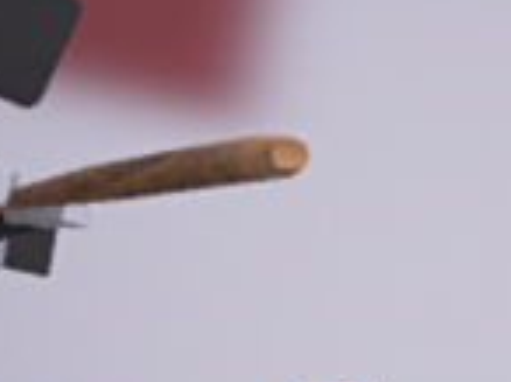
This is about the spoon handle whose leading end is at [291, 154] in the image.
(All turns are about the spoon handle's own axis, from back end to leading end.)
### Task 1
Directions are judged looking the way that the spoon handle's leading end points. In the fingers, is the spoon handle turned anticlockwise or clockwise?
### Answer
Clockwise
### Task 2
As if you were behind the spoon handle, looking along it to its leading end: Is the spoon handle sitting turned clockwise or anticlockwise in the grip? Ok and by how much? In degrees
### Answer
18 degrees clockwise
